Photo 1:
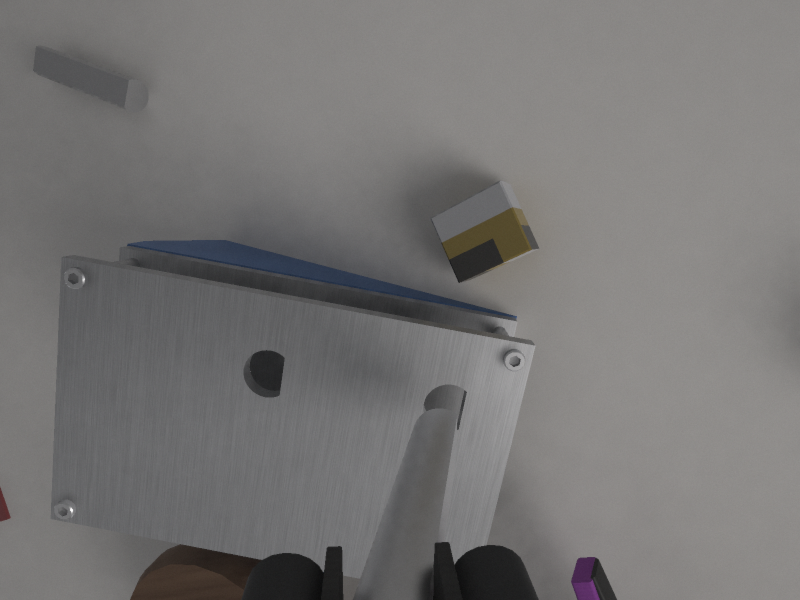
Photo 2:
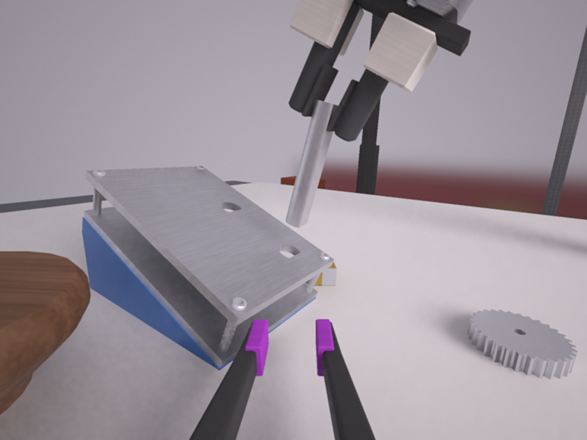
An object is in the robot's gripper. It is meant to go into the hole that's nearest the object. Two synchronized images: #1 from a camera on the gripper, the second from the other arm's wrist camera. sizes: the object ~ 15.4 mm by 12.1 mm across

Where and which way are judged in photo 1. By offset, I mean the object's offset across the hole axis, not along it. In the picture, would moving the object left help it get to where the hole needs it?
No

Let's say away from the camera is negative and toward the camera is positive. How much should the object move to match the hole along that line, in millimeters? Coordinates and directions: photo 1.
-1.3 mm

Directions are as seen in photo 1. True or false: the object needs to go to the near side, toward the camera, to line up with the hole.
False

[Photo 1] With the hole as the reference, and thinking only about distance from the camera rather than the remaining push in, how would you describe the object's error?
Closer to the camera than the target

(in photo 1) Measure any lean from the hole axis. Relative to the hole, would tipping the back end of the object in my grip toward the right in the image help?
Yes

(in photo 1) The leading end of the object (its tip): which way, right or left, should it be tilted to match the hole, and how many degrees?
Left, 7°

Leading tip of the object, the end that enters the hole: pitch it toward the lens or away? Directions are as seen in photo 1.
Toward the lens

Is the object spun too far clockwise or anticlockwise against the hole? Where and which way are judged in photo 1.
anticlockwise

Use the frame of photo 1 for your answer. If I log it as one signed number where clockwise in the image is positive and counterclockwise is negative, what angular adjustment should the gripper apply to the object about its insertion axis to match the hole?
10°
